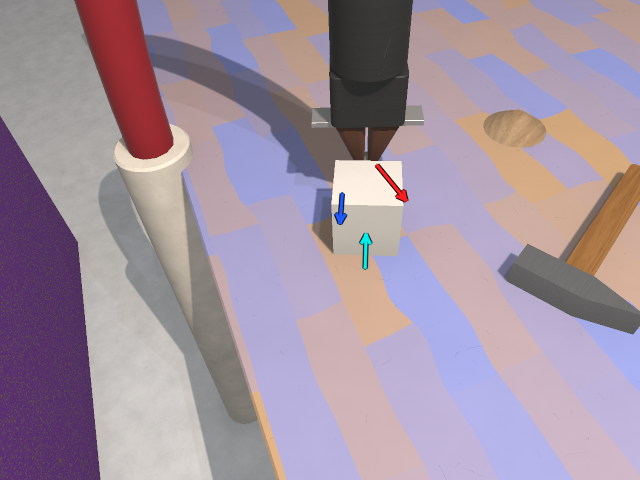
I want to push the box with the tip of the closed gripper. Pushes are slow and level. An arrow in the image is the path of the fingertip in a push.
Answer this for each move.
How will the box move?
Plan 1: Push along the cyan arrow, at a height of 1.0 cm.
It slides along with almost no turn.
